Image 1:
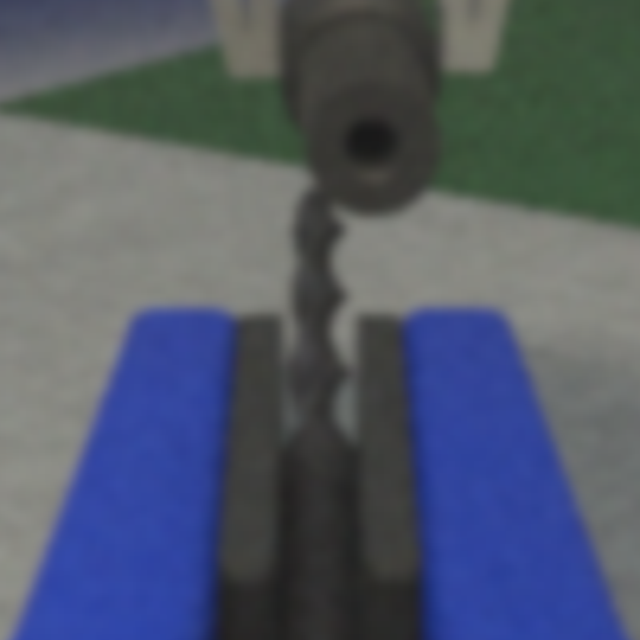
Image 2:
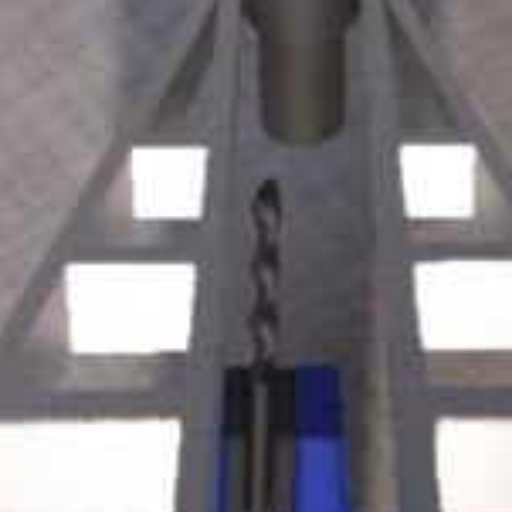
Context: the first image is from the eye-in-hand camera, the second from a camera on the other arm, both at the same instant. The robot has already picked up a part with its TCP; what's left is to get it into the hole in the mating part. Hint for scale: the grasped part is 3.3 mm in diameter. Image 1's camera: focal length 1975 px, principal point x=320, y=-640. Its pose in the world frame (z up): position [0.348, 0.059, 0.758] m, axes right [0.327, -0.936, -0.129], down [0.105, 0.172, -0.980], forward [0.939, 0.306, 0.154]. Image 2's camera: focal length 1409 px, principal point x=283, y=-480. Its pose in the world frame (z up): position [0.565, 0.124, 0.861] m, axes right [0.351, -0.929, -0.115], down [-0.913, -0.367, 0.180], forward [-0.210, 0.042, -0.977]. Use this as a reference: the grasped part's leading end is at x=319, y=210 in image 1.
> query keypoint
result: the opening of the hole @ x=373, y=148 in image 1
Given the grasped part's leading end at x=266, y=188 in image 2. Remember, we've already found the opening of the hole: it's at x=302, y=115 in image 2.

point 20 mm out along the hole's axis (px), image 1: x=397, y=285
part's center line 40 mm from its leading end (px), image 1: x=319, y=629
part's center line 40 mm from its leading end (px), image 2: x=259, y=455
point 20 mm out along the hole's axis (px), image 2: x=304, y=262
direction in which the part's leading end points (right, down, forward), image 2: [0.03, -0.94, -0.34]
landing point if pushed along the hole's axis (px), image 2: x=265, y=116
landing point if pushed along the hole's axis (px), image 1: x=314, y=149

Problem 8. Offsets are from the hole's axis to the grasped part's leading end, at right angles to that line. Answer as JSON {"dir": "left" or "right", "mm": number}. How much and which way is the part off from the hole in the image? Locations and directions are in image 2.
{"dir": "left", "mm": 3.9}

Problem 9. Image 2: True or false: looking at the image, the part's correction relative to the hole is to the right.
True

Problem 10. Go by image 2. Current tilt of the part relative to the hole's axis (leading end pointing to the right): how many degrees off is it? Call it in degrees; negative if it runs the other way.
2.3

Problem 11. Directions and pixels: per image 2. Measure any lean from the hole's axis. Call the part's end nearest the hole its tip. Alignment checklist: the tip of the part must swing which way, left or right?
left

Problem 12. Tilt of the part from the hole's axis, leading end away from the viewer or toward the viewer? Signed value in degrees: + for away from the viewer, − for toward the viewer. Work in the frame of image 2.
-1.0
